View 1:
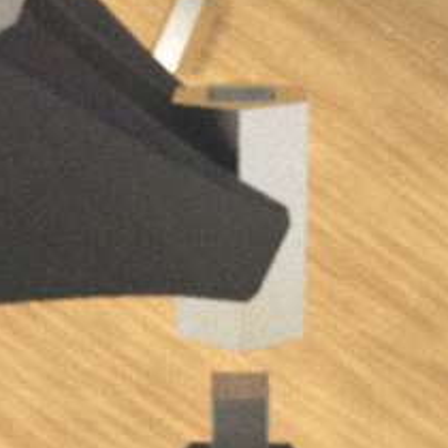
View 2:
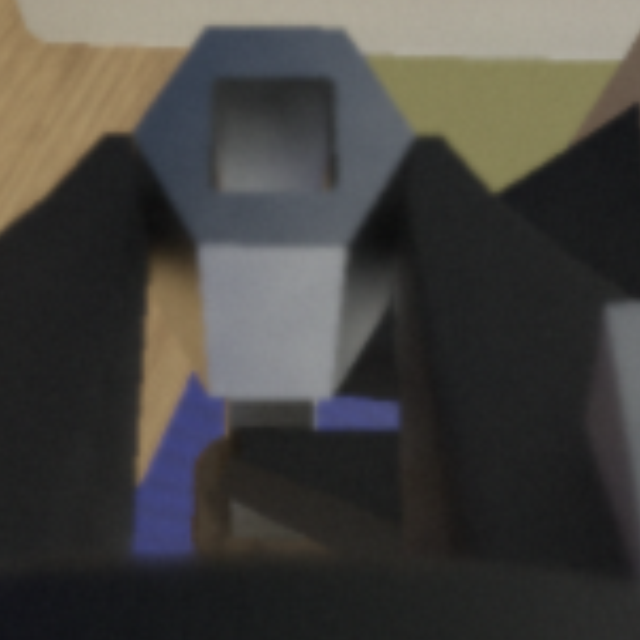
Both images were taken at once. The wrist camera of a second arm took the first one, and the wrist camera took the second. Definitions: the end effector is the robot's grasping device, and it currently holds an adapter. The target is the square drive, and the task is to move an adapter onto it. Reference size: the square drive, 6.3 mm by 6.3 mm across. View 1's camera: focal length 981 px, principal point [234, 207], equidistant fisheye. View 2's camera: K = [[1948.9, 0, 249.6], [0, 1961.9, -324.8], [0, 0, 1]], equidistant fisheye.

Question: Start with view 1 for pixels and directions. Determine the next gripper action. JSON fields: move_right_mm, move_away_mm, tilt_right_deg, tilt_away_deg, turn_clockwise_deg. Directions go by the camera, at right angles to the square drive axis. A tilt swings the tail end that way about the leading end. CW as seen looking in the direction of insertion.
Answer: {"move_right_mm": 0.0, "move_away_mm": 0.0, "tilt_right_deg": 0, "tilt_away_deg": 0, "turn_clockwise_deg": 0}
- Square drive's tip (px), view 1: [240, 385]
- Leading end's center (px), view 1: [240, 324]
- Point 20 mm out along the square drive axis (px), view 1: [240, 209]
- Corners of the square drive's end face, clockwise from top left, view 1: [211, 371], [268, 371], [270, 399], [210, 399]
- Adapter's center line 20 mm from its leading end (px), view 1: [240, 139]
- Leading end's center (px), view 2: [271, 304]
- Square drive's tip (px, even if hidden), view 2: [271, 343]
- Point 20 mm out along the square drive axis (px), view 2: [272, 224]
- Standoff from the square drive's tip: 7 mm
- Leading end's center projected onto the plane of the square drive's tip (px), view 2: [271, 343]
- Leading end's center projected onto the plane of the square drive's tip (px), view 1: [240, 385]
